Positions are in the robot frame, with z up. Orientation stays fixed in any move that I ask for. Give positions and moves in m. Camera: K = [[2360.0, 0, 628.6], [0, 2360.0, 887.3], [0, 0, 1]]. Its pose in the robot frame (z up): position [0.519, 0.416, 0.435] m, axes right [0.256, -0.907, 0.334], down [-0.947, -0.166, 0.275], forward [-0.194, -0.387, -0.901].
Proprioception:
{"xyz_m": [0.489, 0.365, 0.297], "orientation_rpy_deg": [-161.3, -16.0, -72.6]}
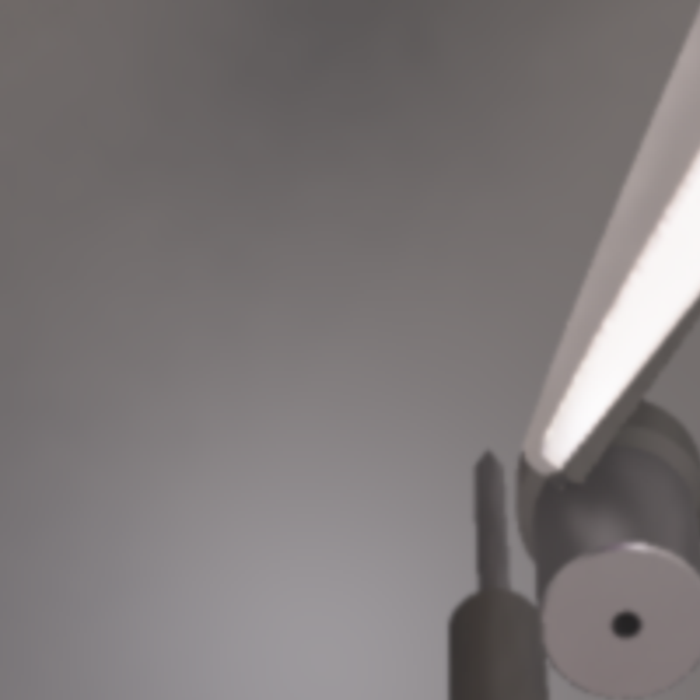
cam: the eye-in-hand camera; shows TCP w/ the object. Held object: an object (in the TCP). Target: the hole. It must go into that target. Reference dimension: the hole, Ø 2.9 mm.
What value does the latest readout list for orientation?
[-161.3, -16.0, -72.6]

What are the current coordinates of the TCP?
[0.489, 0.365, 0.297]

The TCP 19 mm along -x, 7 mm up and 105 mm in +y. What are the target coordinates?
[0.470, 0.470, 0.304]

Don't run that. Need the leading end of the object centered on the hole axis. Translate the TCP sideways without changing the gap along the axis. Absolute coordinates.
[0.475, 0.347, 0.295]
